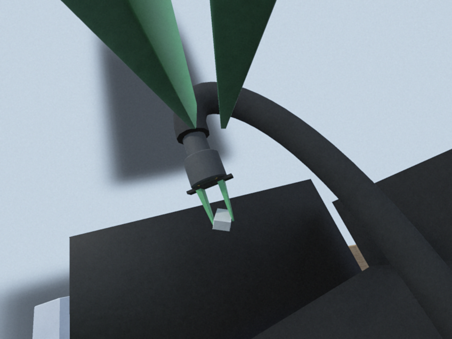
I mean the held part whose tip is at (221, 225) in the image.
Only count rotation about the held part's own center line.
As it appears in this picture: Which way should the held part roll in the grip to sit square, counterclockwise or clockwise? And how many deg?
Counterclockwise, 29°
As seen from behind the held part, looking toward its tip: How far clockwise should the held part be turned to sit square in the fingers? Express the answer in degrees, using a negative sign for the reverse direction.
29
